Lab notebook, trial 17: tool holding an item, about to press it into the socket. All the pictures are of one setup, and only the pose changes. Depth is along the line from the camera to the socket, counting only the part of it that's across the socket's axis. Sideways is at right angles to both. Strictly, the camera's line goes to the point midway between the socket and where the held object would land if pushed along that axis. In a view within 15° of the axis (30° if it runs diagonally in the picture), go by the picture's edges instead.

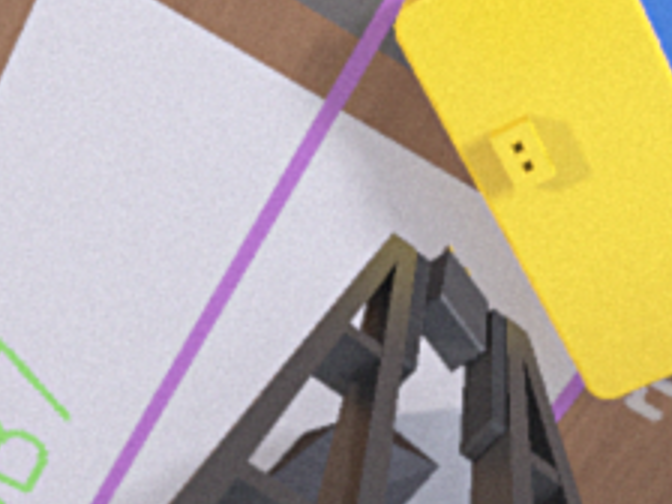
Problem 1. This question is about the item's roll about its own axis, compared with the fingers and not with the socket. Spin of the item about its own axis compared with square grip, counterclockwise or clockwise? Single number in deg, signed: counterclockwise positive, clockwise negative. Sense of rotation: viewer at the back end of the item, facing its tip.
-16

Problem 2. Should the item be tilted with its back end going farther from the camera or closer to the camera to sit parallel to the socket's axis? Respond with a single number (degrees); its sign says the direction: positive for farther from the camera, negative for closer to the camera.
5

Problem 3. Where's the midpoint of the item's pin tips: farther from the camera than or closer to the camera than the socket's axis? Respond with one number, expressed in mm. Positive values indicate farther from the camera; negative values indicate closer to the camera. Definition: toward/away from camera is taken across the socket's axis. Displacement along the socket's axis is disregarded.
-1.5
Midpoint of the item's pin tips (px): [457, 260]

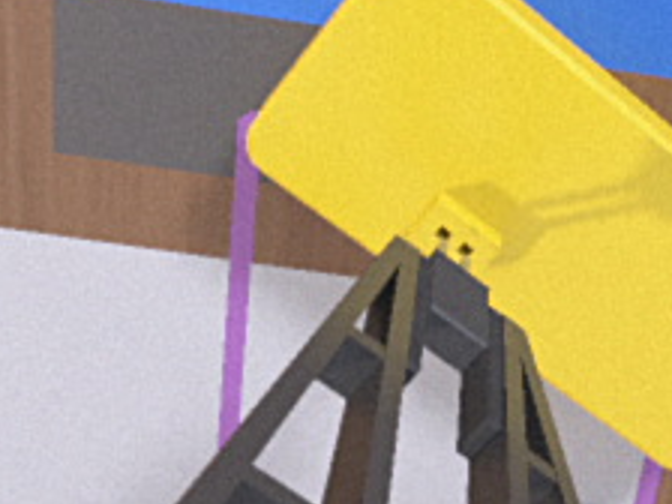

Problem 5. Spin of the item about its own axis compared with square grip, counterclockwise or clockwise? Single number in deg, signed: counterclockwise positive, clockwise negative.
0

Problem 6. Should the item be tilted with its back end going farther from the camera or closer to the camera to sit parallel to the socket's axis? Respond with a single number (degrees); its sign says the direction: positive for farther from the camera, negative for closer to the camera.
0

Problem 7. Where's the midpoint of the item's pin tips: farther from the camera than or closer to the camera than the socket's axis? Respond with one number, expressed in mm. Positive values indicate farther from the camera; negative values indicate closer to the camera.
0.0
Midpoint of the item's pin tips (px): [453, 251]

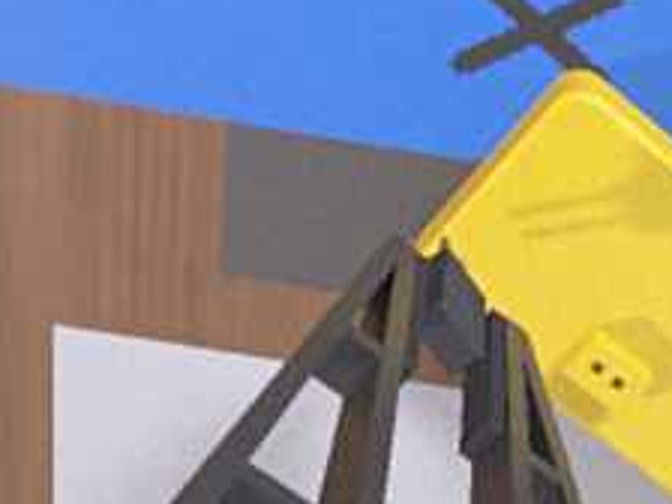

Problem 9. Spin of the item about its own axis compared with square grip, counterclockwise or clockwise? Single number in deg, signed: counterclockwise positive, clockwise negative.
-17

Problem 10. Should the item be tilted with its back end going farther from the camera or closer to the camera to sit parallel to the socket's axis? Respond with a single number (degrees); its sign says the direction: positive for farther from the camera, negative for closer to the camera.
-1

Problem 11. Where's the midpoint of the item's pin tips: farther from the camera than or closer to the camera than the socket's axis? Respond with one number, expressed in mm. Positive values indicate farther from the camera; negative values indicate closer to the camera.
-16.9
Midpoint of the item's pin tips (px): [453, 251]

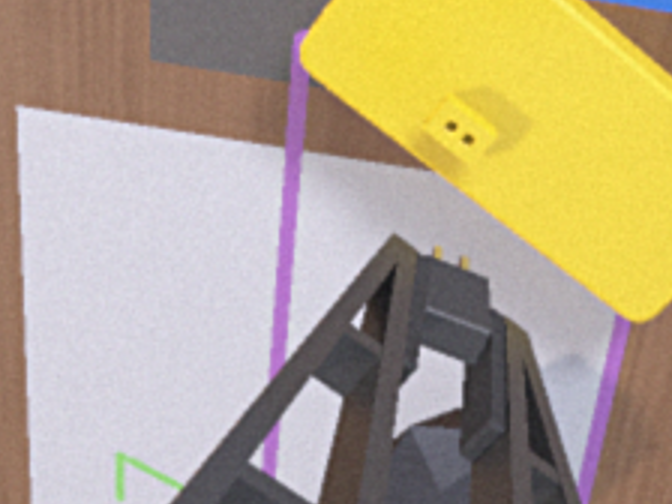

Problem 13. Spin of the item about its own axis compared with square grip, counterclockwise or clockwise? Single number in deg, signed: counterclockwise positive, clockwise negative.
16

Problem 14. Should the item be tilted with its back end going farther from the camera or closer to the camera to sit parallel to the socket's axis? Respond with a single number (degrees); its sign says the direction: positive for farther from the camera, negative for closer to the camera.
6

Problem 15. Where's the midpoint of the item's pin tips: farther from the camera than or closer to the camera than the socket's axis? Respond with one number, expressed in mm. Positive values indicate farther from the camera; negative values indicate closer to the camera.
-3.6
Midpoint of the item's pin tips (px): [450, 254]

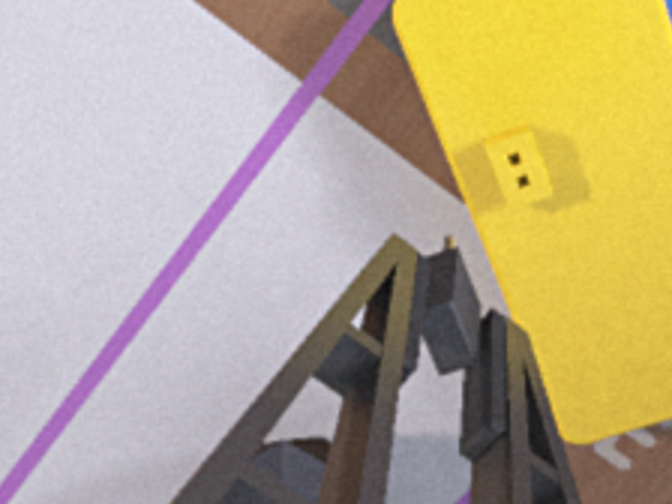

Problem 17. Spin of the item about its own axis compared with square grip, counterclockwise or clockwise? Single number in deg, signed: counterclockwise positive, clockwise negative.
-31

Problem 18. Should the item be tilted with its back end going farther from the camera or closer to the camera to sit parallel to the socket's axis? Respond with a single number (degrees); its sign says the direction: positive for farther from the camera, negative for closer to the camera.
0

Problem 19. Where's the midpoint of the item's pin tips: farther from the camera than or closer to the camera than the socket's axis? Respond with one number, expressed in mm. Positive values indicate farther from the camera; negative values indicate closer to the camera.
2.4
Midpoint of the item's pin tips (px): [454, 251]

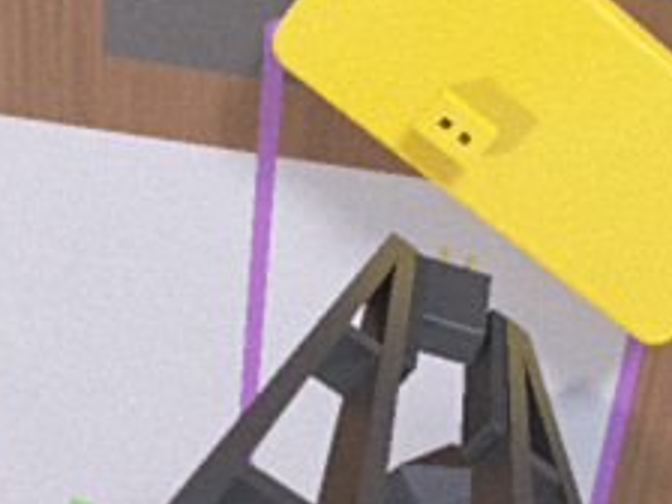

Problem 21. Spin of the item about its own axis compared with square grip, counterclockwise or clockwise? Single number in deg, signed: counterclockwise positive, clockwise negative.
23

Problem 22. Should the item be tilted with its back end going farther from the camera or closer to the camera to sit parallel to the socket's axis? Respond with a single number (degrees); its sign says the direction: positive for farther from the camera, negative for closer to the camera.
1

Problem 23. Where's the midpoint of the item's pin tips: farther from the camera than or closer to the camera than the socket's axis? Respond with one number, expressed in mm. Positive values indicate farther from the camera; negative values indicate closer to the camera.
5.4
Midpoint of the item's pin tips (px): [459, 252]

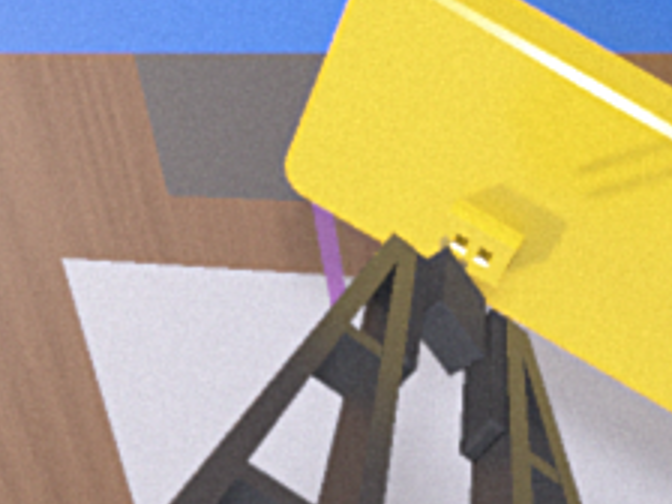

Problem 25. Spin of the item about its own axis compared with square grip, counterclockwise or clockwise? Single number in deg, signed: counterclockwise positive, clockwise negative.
-18

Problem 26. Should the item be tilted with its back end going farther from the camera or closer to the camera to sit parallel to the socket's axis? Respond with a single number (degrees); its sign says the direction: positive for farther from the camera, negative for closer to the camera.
14

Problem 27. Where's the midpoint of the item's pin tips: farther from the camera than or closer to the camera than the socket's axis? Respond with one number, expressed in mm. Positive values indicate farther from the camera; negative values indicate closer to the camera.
-1.7
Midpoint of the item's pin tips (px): [453, 251]

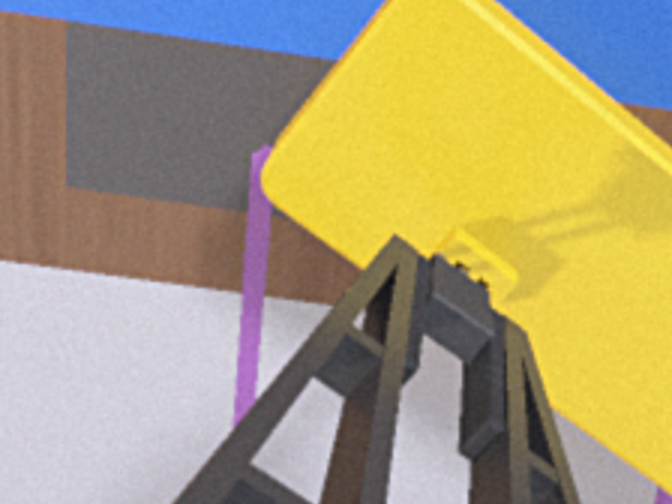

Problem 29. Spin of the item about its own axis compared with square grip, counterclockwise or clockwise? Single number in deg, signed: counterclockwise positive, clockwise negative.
2

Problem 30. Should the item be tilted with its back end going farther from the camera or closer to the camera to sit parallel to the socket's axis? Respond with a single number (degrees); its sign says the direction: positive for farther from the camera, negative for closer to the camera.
7

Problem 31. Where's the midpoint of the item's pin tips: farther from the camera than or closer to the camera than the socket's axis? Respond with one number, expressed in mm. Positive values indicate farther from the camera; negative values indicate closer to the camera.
-1.9
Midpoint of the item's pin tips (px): [450, 264]
